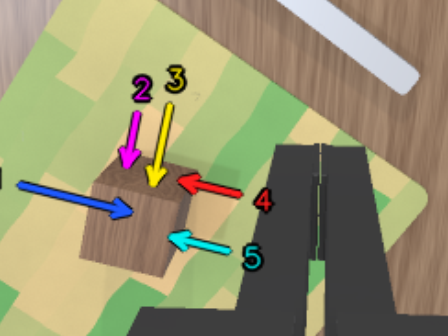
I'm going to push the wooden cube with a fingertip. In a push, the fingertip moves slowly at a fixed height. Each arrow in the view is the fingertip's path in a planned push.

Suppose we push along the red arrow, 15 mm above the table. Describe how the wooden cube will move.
It slides, and turns counterclockwise by about 20° (seen from above).
